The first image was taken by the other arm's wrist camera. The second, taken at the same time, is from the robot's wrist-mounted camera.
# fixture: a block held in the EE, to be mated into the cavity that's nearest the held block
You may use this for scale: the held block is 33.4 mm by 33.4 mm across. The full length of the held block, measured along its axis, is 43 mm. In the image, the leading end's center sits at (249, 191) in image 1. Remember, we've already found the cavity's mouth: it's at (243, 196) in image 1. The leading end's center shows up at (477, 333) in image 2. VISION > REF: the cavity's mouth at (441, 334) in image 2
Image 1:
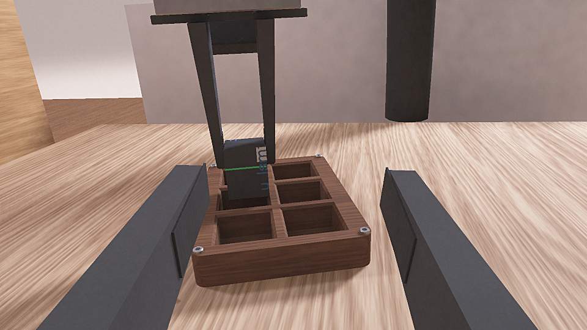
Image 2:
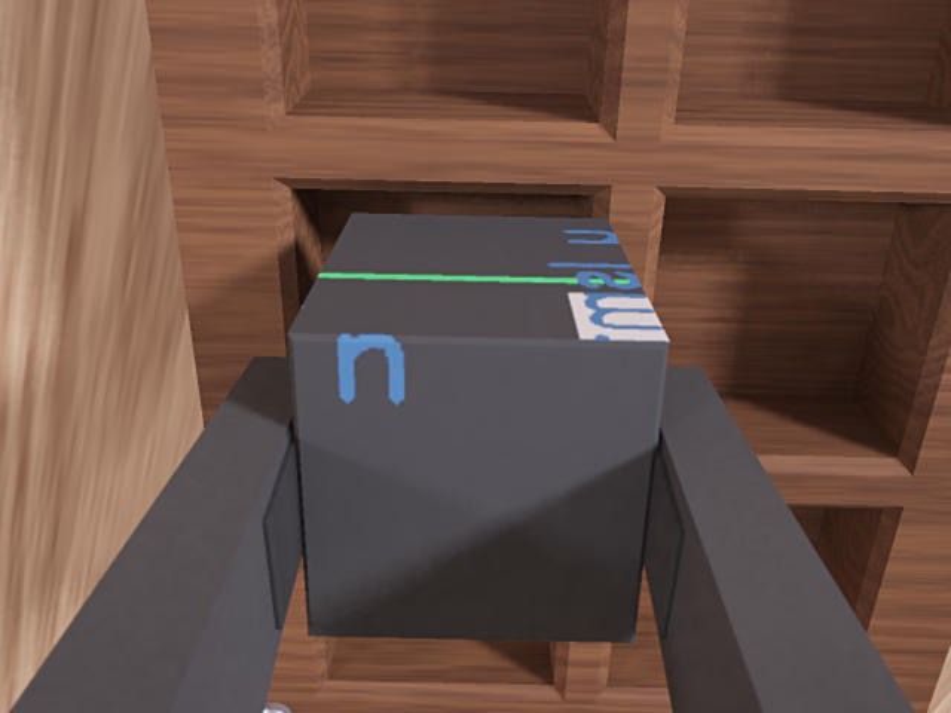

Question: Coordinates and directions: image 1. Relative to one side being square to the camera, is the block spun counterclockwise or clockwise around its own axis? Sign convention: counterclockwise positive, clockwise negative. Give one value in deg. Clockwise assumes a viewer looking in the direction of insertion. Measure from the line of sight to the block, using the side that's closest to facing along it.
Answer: -1
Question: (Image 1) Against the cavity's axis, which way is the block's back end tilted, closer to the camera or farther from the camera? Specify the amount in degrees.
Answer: 4 degrees farther
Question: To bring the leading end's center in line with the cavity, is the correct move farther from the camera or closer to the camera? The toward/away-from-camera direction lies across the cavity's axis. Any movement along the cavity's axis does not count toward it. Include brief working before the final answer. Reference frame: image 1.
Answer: Image 1: leading end at (249, 191), cavity at (243, 196)
Image 2: leading end at (477, 333), cavity at (441, 334)
Let g be the gap along the axis, d the offset away from image 1's camera, and s the offset to the right in image 1
s ≈ 5.2 mm
In image 1 it looks 3.5 mm out along the axis: 0.91 g + 0.42 d = 3.5
In image 2 it looks -0.8 mm out along the axis: 0.44 g - 0.89 d - 0.1 s = -0.8
Solving: g = 3.0 mm, d = 1.8 mm
So: Closer
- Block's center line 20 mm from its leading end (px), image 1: (246, 169)
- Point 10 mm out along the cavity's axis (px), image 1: (242, 185)
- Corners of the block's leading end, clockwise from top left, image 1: (230, 186), (266, 183), (269, 196), (229, 200)
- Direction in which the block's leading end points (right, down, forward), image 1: [0.05, 0.95, 0.30]
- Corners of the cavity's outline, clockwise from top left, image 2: (287, 192), (595, 199), (573, 458), (307, 451)
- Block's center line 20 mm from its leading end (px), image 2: (476, 395)
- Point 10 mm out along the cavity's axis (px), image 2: (437, 367)
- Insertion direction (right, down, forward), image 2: [0.01, -0.46, 0.89]
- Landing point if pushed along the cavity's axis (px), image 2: (477, 323)
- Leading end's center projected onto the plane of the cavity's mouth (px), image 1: (249, 194)
